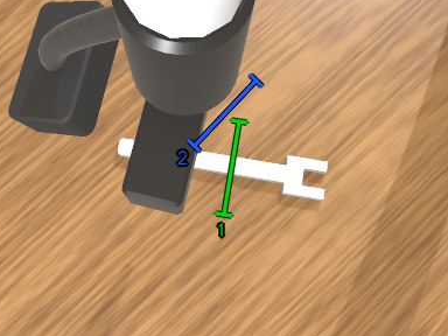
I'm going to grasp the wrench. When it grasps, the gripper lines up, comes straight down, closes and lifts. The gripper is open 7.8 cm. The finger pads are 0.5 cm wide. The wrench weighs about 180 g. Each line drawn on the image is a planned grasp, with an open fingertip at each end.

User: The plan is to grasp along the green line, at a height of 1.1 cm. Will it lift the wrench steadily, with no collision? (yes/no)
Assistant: no
